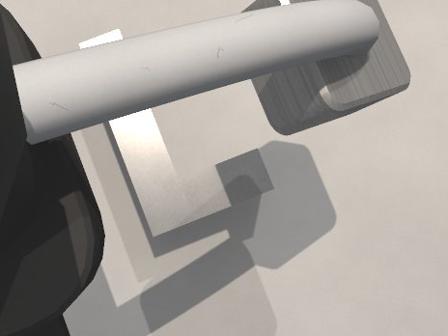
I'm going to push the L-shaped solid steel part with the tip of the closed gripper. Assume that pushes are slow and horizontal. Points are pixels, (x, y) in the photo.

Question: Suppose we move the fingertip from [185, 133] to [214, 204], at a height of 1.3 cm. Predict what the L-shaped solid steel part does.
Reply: It slides, and turns clockwise by about 10° (seen from above).
